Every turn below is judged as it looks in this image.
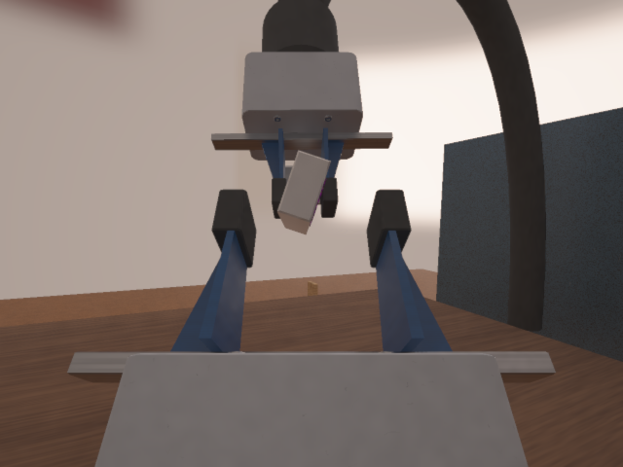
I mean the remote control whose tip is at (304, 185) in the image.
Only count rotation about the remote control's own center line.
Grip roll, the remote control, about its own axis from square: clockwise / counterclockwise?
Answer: clockwise
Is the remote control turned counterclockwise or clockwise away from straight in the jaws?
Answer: clockwise
